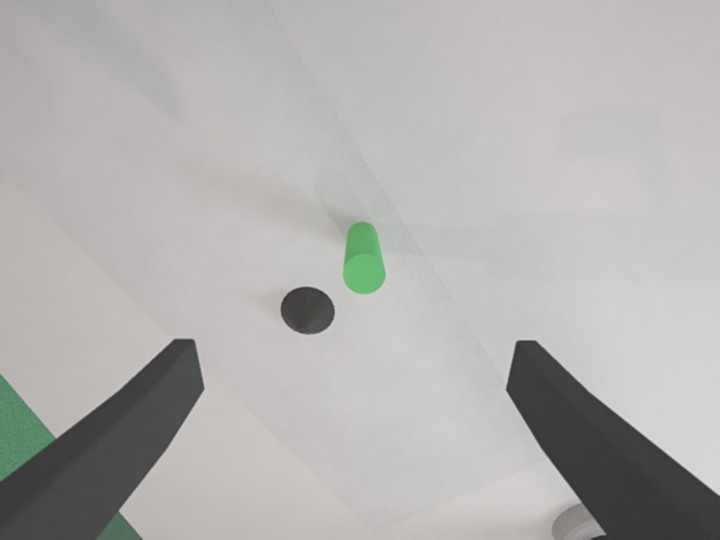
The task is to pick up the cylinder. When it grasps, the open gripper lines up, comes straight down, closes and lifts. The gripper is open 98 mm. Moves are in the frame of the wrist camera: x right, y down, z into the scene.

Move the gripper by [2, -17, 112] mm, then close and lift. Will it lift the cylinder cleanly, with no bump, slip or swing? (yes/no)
no

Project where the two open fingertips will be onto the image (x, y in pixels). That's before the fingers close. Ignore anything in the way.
[286, 290] and [435, 291]
